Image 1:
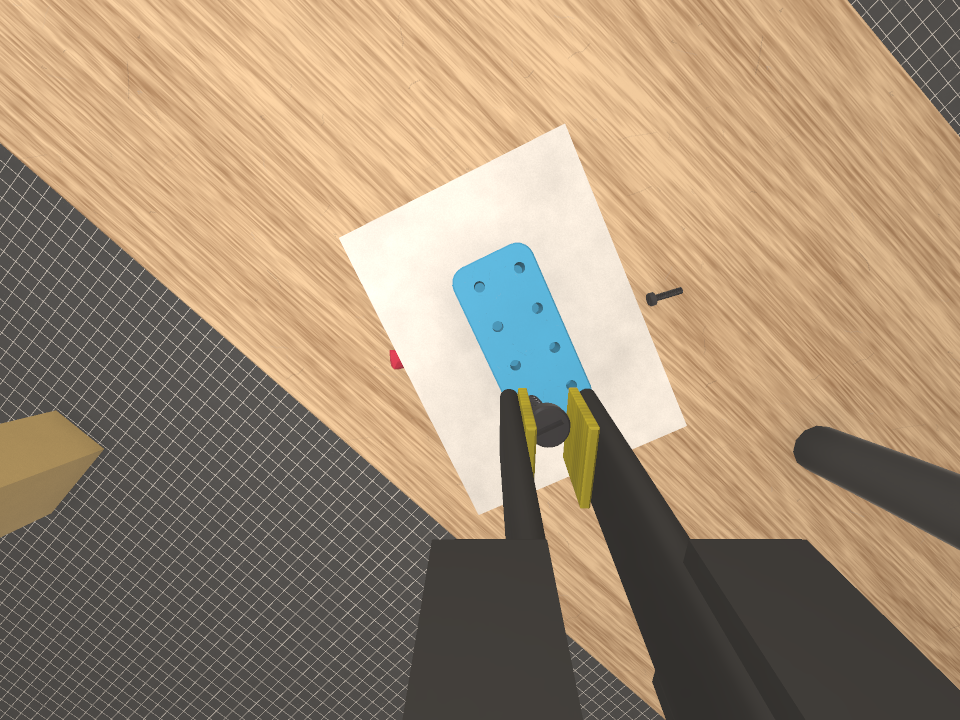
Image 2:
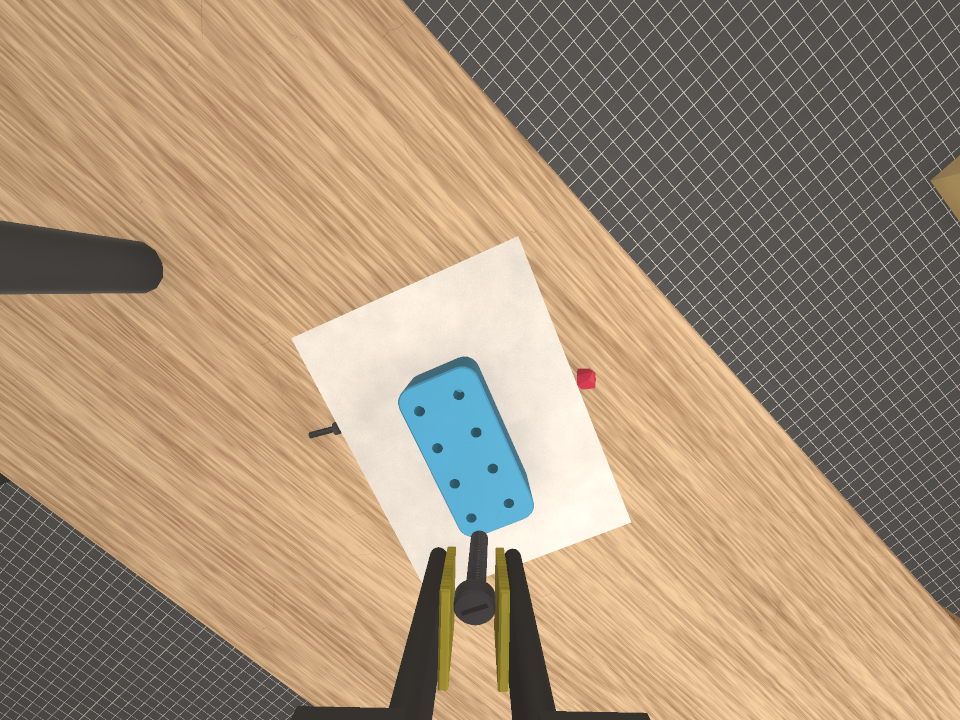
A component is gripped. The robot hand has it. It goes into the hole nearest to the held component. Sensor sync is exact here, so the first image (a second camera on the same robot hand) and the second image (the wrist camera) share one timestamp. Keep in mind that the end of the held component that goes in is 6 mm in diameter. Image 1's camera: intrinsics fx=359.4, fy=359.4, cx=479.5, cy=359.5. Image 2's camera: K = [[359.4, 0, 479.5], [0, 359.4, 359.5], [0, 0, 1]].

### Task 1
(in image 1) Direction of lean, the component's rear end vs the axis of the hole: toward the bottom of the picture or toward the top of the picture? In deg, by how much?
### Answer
Up, 2 degrees
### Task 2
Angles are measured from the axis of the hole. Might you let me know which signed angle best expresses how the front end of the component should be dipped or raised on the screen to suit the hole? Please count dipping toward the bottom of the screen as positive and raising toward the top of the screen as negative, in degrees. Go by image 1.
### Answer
-2°
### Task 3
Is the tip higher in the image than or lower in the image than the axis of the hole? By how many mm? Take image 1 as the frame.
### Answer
Higher, 1.4 mm
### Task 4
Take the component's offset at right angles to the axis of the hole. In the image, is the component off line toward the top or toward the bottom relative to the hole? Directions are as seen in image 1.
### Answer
Toward the top
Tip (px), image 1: (531,403)
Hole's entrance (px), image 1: (515,365)
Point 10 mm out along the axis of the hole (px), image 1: (517,368)
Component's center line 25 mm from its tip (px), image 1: (547,424)
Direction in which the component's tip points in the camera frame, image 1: [-0.03, -0.11, 0.99]
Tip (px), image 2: (479,537)
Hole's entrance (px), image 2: (476,432)
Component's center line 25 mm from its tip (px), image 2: (474,601)
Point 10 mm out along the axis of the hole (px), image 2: (475,439)
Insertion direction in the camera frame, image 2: [0.00, -0.19, 0.98]
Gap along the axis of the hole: 88.8 mm
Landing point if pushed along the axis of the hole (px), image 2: (480,434)
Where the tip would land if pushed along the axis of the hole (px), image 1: (511,362)
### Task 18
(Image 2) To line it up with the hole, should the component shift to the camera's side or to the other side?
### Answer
the camera's side
